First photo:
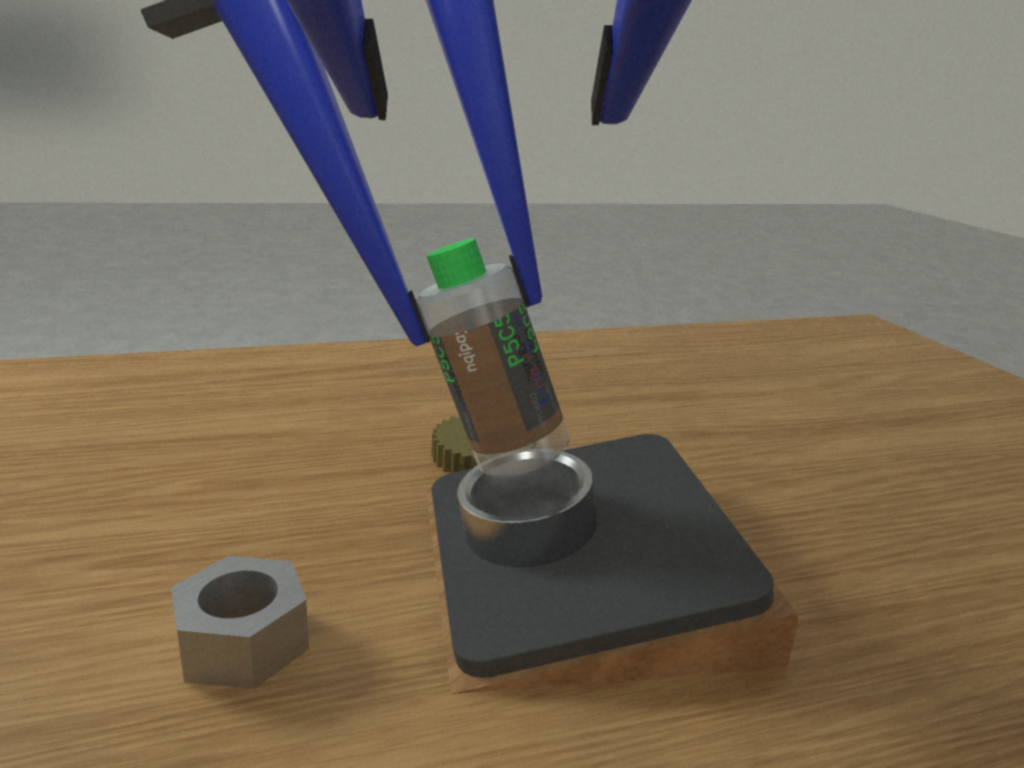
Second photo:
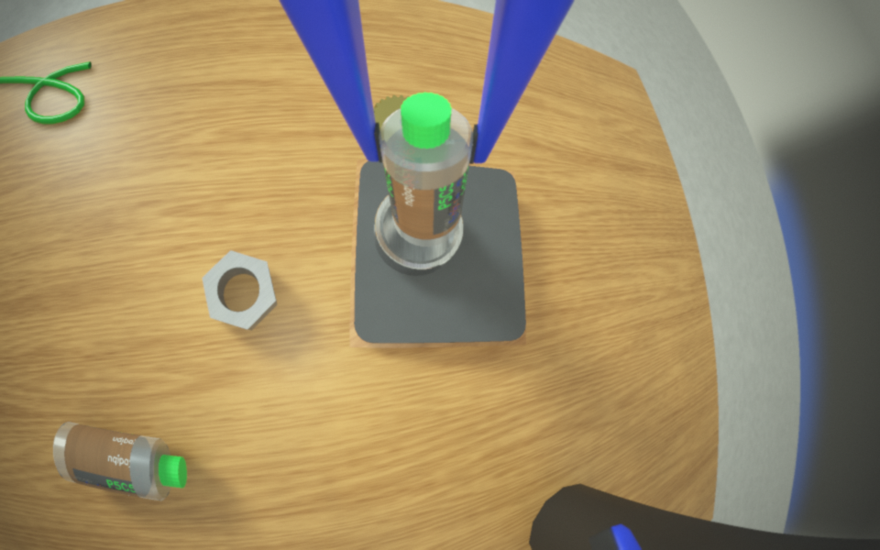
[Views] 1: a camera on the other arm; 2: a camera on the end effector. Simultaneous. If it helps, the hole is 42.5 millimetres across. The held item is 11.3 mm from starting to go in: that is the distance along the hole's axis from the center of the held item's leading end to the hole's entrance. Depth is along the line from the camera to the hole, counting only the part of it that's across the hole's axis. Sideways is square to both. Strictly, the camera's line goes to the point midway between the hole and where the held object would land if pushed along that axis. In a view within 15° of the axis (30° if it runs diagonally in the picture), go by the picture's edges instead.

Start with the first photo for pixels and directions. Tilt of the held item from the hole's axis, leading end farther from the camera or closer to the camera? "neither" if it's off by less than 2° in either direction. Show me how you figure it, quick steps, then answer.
If it were straight, the held item would be seen about 61° from end-on
It's seen about 68° from end-on
Its tail end leans 68 - 61 = 7° farther from the camera, so its leading end points closer to the camera
Answer: closer
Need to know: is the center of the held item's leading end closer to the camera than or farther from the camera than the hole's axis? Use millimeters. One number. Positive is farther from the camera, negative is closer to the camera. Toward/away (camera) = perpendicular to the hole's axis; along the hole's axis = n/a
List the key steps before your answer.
The first photo: leading end at [525, 455], hole at [524, 482]
The second photo: leading end at [426, 218], hole at [420, 224]
Let g be the gap along the axis, d the offset away from the first photo's camera, and s the offset to the right in the first photo
s ≈ 2.0 mm
In the first photo it looks 9.9 mm out along the axis: 0.85 g + 0.52 d = 9.9
In the second photo it looks 5.0 mm out along the axis: 0.36 g + 0.89 d + 0.28 s = 5.0
Solving: g = 11.4 mm, d = 0.4 mm
Answer: +0.4
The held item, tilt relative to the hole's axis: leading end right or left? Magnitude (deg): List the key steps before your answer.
Leading end at [525, 455]
50 mm back along its center line: [481, 333]
If it were straight, that would be at [507, 332]
The difference has a component of 25.6 px left
At about 2.8 px/mm, that's 25.6 / 2.8 = 9.1 mm
Its tail end leans asin(9.1 / 50) = 10° that way, so its leading end points right
Answer: 10° right
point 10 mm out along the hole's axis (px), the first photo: [520, 459]
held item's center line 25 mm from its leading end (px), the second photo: [426, 193]
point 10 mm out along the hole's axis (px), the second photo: [422, 219]
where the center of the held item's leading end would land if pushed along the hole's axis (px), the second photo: [423, 224]
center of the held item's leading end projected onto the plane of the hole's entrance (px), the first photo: [529, 480]
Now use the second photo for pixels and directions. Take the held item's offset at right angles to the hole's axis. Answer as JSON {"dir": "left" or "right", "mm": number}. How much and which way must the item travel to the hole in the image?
{"dir": "left", "mm": 1.8}
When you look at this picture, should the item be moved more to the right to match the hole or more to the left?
left
